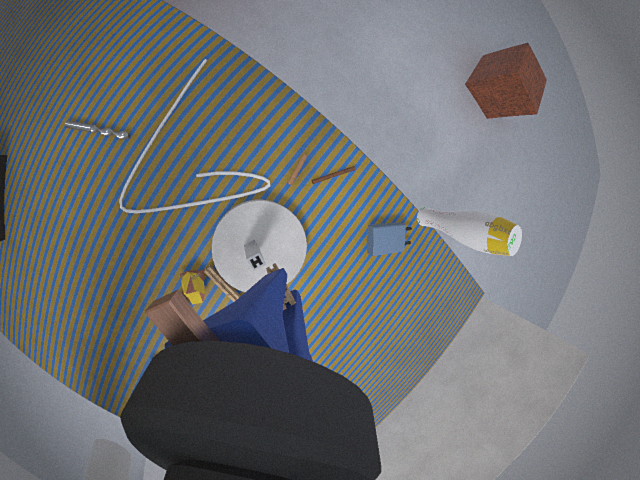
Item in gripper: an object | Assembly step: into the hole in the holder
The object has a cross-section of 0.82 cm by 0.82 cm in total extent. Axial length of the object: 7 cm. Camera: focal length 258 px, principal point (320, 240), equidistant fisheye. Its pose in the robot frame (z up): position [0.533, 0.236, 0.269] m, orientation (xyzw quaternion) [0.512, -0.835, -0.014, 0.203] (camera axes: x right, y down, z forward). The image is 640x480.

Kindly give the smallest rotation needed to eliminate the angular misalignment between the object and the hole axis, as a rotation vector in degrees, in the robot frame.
[1, -8, 0]

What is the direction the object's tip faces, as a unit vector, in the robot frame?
[-0.15, -0.01, -0.99]

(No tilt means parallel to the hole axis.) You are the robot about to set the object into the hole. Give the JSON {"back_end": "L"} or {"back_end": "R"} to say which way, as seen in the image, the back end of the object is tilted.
{"back_end": "L"}

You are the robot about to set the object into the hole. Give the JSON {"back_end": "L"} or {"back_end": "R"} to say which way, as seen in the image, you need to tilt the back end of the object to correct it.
{"back_end": "R"}

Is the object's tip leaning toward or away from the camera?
It's leaning away from the camera.

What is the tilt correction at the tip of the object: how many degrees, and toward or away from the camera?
8° toward the camera

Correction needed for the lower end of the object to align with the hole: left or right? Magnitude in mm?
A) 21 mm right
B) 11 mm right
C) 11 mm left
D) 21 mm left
C

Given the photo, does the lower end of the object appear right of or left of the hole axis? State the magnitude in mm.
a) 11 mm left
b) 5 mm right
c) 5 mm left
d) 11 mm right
d

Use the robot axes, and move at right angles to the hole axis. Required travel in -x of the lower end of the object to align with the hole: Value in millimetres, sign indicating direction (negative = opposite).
-4

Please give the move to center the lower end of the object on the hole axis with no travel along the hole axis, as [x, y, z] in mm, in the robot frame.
[3.7, 10.1, 0.0]

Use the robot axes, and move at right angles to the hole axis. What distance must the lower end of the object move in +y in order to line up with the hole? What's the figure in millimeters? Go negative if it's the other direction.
10
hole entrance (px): (256, 262)
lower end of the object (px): (273, 269)
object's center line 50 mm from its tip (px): (280, 289)
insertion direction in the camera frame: [-0.32, -0.23, 0.92]
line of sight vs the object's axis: 14°

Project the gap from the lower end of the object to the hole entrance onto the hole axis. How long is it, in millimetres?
Unclear at this size: about 15 to 37 mm. A closer look would help.
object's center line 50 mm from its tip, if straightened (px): (287, 298)
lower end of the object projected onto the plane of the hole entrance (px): (268, 259)
